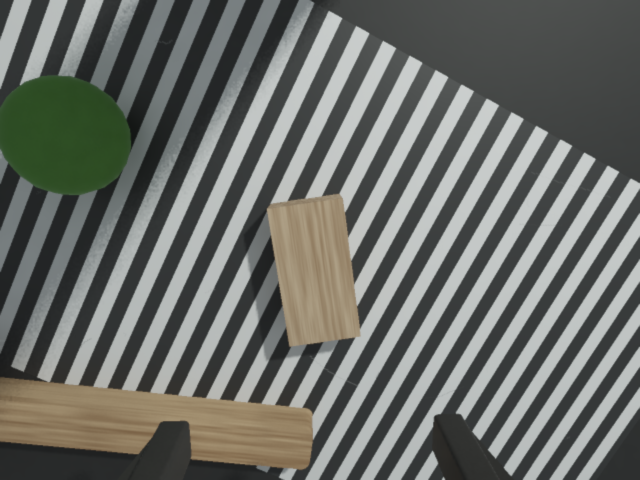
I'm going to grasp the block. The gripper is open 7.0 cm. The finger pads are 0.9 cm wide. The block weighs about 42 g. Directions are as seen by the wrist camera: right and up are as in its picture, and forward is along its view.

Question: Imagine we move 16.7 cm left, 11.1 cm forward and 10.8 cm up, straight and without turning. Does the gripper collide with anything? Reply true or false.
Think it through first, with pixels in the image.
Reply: Path of the gripper's tip: (312, 435) to (10, 145)
Height above the table: 12.8 cm to -0.7 cm
After 17.9 cm, a finger hits the ball at (115, 171).
Answer: true

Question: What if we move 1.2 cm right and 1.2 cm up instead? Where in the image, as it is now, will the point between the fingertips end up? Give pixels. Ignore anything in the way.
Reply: (352, 392)

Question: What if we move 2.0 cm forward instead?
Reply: (313, 408)

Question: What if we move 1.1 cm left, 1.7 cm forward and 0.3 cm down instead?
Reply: (279, 421)

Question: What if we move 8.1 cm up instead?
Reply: (312, 155)

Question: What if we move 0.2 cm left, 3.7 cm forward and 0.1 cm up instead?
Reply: (308, 389)
